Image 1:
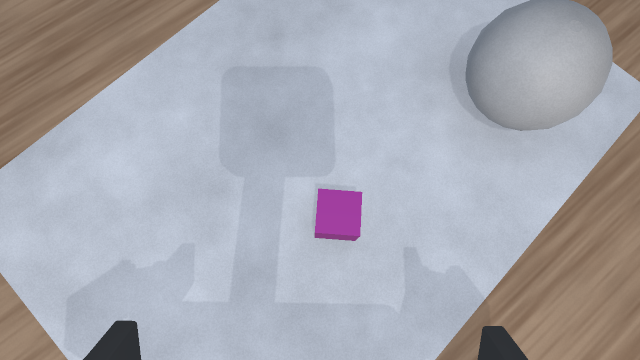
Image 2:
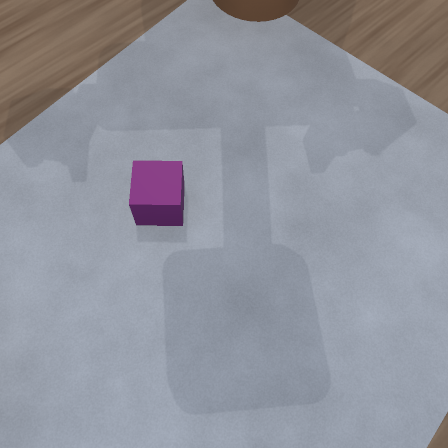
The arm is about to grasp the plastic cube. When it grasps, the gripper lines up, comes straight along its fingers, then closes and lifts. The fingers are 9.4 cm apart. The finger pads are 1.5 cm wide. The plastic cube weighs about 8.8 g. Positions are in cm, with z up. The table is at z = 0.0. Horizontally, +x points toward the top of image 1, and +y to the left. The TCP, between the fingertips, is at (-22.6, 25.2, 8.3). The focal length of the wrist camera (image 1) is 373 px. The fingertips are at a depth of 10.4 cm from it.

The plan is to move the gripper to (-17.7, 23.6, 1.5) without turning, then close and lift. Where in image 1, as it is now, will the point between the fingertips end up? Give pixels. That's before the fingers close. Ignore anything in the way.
(343, 218)

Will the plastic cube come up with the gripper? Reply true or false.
true

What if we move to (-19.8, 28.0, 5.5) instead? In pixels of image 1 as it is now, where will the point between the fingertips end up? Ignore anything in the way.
(234, 256)

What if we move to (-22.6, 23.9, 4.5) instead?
(346, 331)
